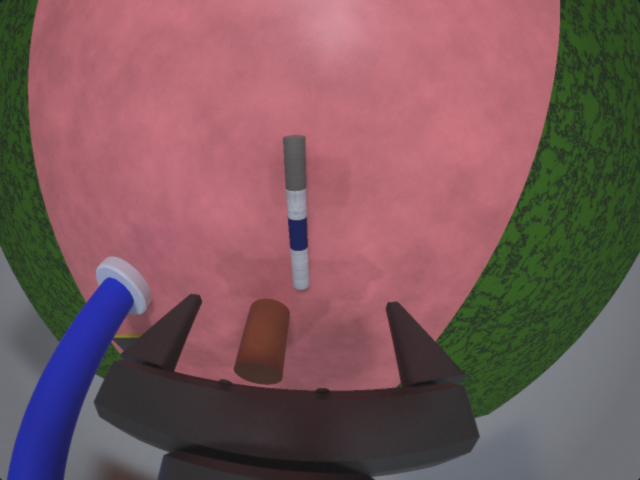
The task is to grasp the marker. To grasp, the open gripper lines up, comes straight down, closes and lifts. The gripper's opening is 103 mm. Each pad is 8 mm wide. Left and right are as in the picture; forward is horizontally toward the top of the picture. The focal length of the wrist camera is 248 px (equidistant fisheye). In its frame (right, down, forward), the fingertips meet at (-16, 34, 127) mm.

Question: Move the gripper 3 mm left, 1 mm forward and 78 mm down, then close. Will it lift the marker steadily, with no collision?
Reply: No.

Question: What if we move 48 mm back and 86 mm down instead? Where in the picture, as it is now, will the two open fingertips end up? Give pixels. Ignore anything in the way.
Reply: (249, 269) and (359, 272)

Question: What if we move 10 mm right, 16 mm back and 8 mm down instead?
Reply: (227, 309) and (394, 313)
